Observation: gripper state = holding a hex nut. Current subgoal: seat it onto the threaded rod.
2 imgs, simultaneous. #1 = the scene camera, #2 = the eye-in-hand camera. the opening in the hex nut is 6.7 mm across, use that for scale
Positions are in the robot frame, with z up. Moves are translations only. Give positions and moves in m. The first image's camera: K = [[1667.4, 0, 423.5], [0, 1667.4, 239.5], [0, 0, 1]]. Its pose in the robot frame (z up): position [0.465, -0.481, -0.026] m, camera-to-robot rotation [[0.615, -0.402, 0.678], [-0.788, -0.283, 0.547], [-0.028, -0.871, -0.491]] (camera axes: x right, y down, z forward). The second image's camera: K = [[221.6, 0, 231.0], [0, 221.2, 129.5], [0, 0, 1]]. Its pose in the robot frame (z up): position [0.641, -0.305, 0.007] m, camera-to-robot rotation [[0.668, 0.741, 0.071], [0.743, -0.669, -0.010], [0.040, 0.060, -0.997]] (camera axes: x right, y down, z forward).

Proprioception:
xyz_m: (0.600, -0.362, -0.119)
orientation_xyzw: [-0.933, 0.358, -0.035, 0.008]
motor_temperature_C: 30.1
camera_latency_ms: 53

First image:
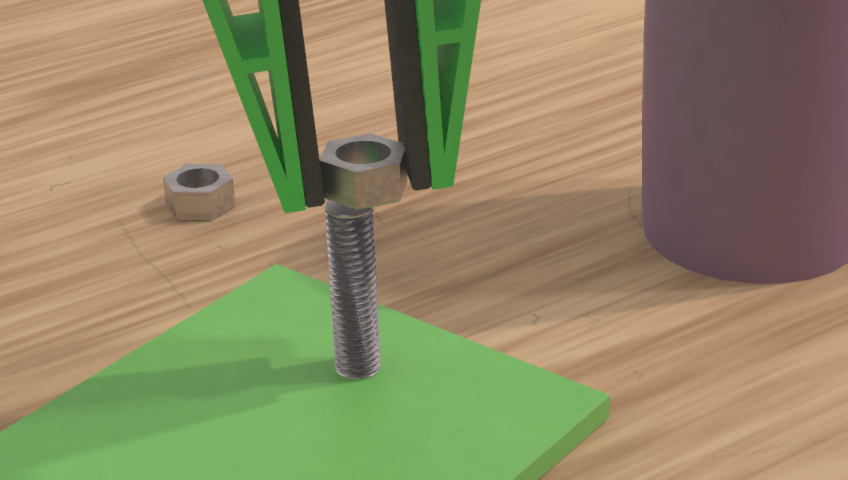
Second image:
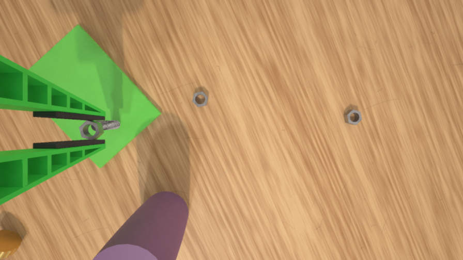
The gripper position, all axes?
(0.600, -0.362, -0.119)
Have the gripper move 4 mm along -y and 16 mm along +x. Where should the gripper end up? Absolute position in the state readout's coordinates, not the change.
(0.616, -0.366, -0.119)
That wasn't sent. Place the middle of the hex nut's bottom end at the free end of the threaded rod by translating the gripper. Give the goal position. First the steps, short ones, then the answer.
Now at (0.600, -0.362, -0.119)
Move by (-0.001, 0.001, -0.002)
x: 0.600 - 0.001 = 0.599
y: -0.362 + 0.001 = -0.361
z: -0.119 - 0.002 = -0.121
So: (0.599, -0.361, -0.121)
